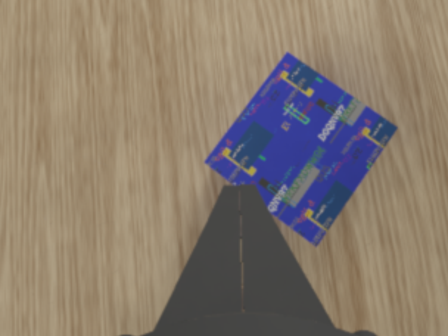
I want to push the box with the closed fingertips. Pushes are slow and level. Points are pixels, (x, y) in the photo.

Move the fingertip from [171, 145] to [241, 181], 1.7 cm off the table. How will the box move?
It slides, and turns counterclockwise by about 25° (seen from above).

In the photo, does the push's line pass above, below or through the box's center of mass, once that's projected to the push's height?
Below it

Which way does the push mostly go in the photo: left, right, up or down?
right
